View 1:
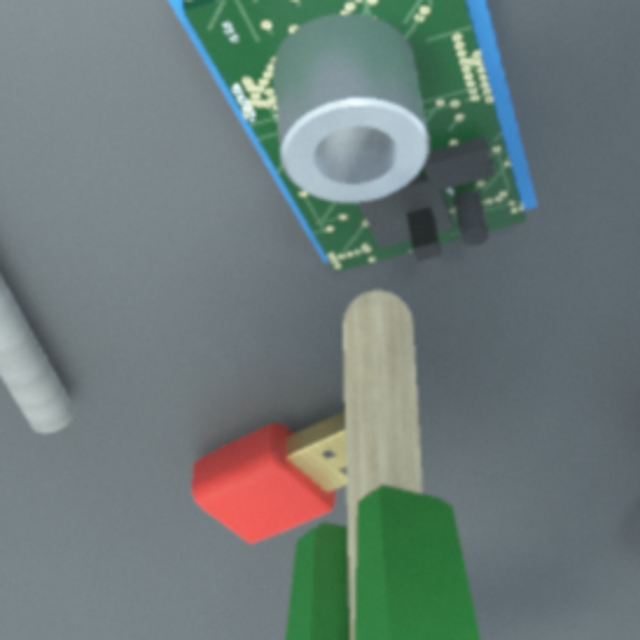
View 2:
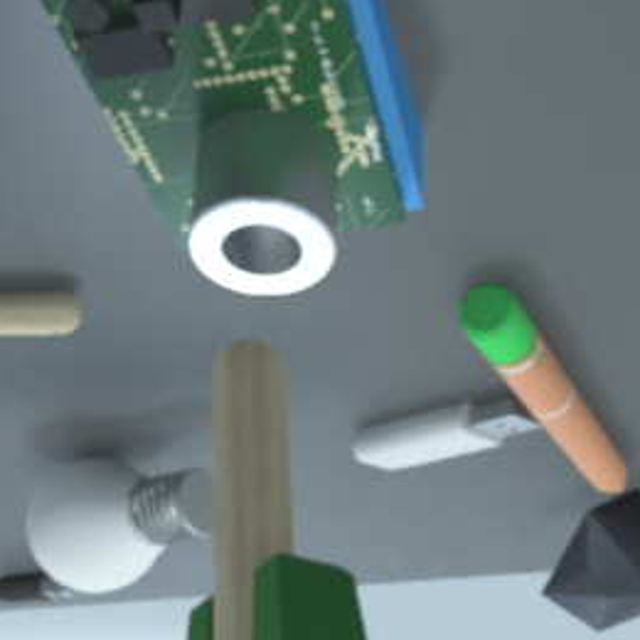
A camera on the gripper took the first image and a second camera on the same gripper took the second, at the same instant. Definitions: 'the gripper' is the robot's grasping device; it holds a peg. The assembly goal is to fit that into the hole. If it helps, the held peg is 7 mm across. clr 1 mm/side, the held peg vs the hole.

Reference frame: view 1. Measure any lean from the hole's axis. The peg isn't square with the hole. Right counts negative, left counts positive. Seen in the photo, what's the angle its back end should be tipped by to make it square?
-5°

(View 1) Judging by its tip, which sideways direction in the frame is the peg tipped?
Right

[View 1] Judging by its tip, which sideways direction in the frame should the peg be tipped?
Left

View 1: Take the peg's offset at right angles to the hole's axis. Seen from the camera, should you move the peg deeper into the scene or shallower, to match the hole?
Shallower

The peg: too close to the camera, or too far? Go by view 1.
Too far
